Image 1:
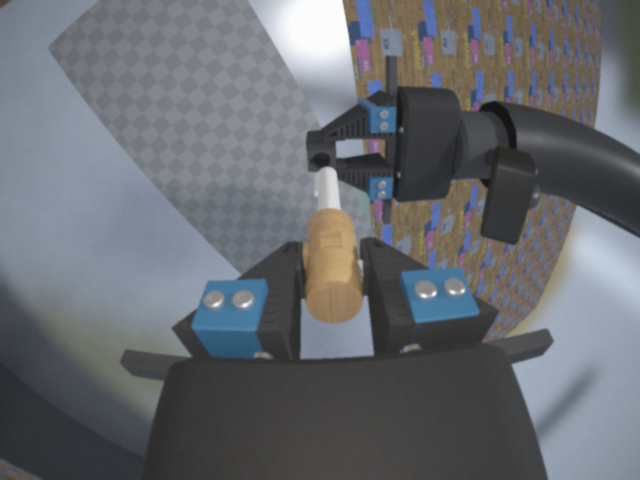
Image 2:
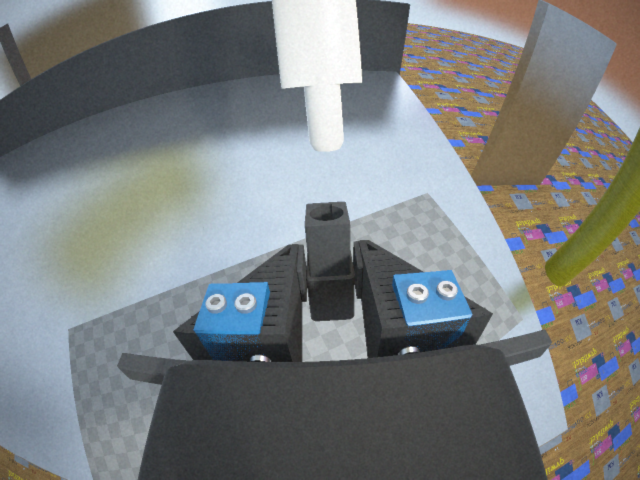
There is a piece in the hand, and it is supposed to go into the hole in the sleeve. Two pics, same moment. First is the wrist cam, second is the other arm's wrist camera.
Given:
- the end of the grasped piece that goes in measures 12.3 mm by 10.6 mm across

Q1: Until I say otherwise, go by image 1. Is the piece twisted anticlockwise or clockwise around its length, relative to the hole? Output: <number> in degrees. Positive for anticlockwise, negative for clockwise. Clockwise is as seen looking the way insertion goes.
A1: 0
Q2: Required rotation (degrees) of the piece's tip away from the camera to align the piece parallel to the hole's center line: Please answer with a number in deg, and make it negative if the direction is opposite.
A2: +1
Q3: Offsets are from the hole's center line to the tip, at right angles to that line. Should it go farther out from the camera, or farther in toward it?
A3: Farther out from the camera, 1.5 mm.
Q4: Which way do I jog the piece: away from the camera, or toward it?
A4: away
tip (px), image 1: (327, 173)
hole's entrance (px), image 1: (321, 161)
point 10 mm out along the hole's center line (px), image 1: (321, 166)
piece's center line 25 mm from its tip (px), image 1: (328, 195)
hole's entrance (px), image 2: (326, 212)
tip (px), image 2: (327, 148)
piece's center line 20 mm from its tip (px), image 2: (321, 84)
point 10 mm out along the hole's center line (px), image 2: (325, 186)
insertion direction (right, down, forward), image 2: [0.07, 0.85, 0.52]
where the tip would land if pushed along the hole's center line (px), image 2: (331, 216)
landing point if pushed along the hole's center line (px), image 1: (326, 158)
